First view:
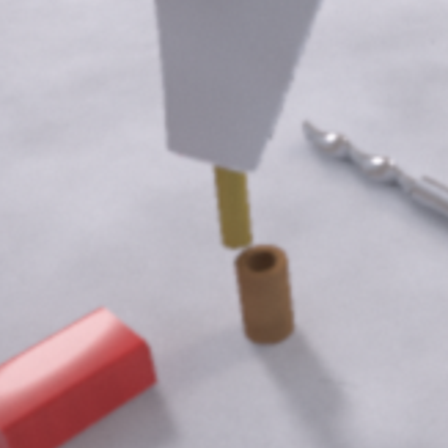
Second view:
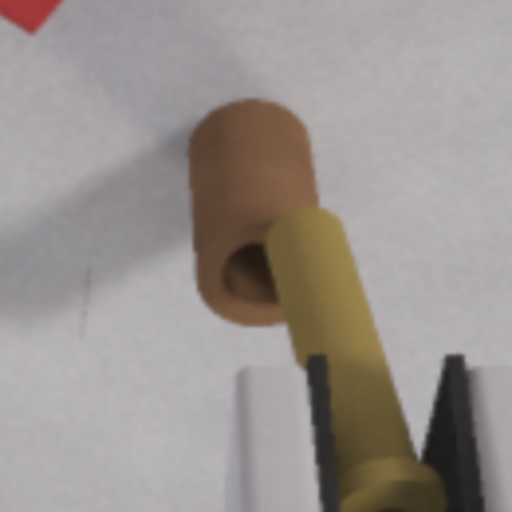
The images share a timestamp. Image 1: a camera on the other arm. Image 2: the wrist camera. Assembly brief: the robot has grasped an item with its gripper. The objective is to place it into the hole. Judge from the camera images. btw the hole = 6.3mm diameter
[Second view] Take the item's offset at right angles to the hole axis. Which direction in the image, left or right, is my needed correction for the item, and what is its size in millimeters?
Left, 3.6 mm

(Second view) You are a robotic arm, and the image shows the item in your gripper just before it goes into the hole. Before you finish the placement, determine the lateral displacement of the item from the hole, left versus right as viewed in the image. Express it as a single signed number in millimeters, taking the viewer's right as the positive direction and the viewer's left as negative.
+3.6 mm

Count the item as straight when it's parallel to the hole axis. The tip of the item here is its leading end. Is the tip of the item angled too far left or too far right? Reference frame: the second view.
Too far left

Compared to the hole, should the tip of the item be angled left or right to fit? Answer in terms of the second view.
Right.

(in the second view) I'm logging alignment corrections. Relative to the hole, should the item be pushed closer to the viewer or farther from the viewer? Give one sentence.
It should be pushed farther from the viewer.

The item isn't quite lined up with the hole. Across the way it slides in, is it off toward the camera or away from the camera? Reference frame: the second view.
toward
